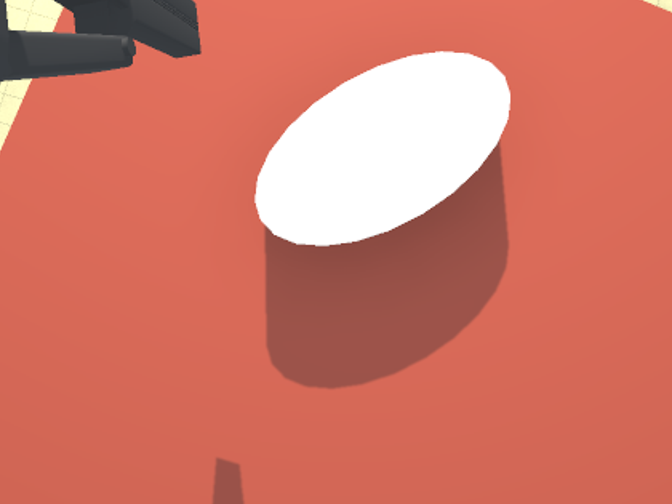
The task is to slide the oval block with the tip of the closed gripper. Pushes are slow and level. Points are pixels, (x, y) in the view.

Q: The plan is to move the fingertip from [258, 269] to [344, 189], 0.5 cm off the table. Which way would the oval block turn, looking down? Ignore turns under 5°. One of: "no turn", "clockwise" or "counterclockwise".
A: no turn
